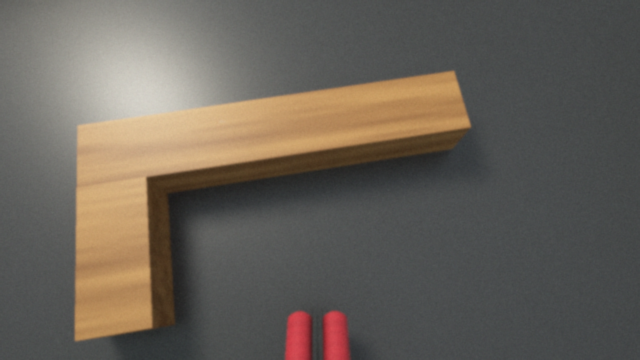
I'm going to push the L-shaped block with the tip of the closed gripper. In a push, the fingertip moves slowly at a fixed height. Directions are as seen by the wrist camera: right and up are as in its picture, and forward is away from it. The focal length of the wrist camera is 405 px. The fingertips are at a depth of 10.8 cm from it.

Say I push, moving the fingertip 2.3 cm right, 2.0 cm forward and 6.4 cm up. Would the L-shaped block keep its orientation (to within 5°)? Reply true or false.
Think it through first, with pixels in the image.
The push goes from (317, 318) to (390, 96).
In the image, it goes mostly up.
The center of mass is at (240, 167).
The push's line passes right of the center of mass.
Pushing up, right of the center of mass, turns it counterclockwise.
Answer: false

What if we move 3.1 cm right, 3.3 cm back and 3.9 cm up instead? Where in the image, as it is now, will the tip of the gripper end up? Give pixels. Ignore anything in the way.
(482, 167)

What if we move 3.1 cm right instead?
(432, 318)

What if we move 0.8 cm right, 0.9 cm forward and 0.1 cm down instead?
(345, 311)
